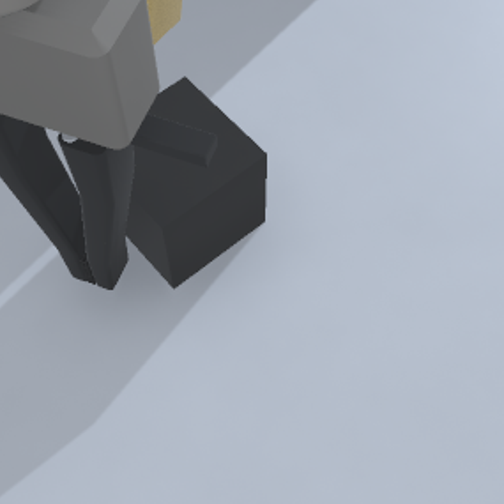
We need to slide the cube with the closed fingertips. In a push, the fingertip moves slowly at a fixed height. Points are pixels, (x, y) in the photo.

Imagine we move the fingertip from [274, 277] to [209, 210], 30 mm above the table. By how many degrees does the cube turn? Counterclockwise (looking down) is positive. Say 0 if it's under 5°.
0
